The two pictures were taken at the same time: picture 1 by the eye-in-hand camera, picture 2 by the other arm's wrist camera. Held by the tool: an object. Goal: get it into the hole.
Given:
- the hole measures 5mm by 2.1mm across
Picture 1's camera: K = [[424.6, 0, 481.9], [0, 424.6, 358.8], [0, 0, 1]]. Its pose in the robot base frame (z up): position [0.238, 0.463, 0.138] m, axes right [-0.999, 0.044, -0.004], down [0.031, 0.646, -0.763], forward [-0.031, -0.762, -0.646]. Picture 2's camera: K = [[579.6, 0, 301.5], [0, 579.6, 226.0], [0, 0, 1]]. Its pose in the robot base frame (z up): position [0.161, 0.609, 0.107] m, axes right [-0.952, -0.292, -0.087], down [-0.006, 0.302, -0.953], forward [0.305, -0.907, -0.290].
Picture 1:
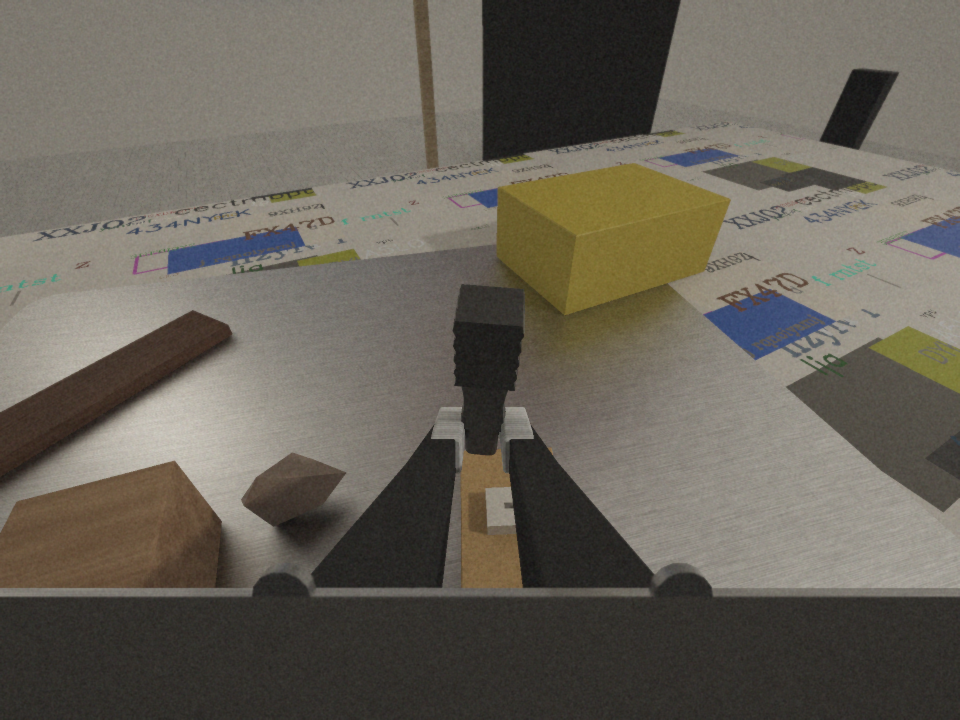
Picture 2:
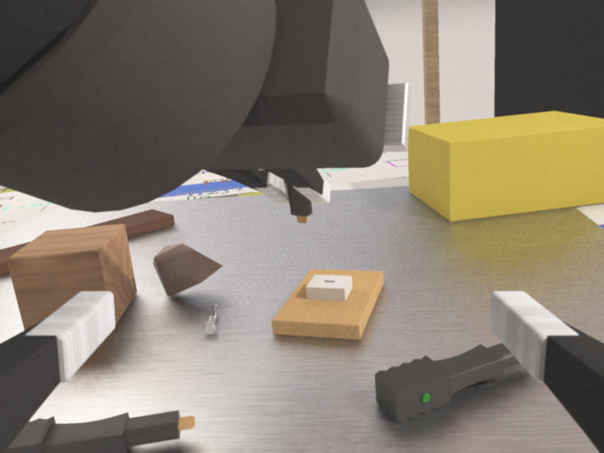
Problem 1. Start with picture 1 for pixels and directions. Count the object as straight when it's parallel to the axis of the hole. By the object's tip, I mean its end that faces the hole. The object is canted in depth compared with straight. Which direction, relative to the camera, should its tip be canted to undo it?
Toward the camera
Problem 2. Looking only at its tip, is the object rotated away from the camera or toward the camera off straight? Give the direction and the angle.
Away from the camera, 11°
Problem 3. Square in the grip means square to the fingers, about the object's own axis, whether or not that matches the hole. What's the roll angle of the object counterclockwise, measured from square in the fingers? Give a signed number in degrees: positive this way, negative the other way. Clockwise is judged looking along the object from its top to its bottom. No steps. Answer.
-5
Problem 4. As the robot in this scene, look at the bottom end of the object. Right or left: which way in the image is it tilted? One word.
left
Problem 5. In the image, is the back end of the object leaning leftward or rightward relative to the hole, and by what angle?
Rightward, 3°
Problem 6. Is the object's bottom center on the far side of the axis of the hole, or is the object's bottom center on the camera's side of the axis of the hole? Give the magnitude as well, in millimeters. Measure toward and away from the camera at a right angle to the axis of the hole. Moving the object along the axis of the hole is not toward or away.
far side, 0.9 mm
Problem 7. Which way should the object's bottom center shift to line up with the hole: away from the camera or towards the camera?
towards
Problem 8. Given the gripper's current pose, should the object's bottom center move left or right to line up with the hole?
right
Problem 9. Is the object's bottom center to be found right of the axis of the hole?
no
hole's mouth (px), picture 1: (511, 505)
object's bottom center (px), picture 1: (480, 453)
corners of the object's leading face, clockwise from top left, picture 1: (475, 450), (486, 451), (486, 455), (474, 454)
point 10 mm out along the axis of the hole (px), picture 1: (513, 488)
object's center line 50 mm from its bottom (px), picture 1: (488, 340)
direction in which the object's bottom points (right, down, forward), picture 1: [-0.03, 0.62, 0.78]
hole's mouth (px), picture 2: (329, 281)
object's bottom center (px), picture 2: (302, 222)
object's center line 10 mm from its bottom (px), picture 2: (300, 201)
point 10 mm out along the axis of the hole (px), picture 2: (327, 259)
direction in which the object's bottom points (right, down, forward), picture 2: [0.11, 0.88, 0.47]
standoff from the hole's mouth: 25.6 mm
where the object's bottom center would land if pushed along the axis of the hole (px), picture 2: (307, 278)
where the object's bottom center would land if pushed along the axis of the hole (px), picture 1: (481, 501)
